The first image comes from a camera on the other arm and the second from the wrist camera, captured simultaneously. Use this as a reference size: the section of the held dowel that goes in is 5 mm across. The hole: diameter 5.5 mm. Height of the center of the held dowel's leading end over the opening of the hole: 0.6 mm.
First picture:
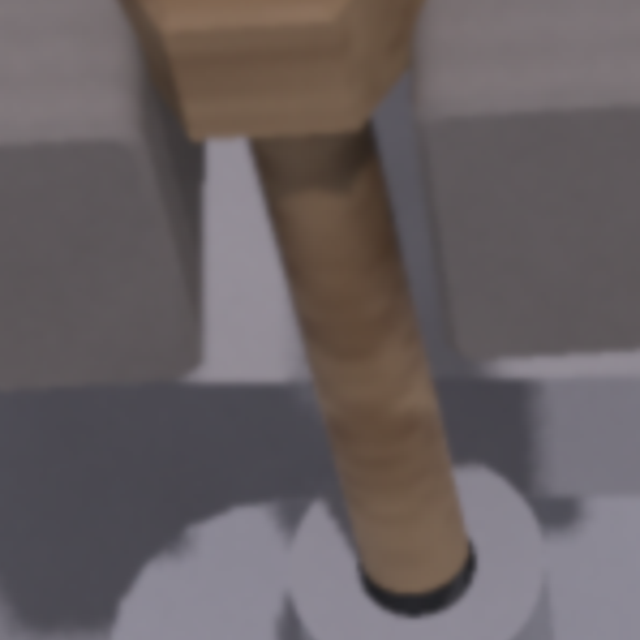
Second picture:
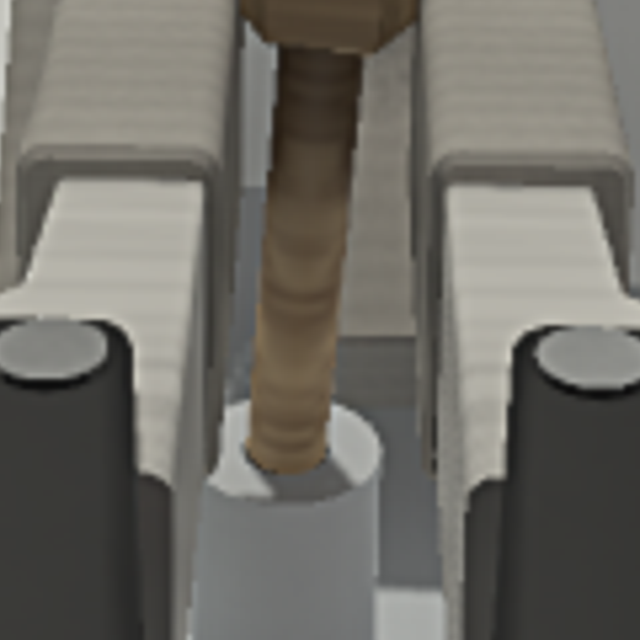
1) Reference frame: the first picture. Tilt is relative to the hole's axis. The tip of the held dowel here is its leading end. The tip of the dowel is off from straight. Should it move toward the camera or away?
away

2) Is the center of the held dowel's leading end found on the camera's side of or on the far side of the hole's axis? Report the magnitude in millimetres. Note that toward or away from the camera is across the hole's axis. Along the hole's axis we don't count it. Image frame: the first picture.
far side, 0.5 mm

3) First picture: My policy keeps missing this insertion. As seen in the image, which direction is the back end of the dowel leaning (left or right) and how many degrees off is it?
Left, 2 degrees

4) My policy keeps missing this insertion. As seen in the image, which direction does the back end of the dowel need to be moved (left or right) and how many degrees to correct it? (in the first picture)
Right, 2 degrees
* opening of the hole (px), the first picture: [416, 564]
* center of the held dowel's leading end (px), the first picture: [414, 548]
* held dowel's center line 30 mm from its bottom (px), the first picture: [298, 87]
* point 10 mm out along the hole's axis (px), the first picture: [396, 457]
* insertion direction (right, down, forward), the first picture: [0.04, 0.46, 0.89]
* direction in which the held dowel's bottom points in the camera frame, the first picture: [0.11, 0.59, 0.80]
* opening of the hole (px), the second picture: [285, 449]
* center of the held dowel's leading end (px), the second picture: [286, 445]
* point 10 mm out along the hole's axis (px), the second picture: [287, 306]
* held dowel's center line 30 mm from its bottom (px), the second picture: [322, 38]
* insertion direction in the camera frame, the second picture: [-0.02, 0.95, 0.31]
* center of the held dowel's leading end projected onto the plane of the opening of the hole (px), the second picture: [286, 453]
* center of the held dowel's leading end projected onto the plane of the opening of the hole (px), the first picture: [415, 554]
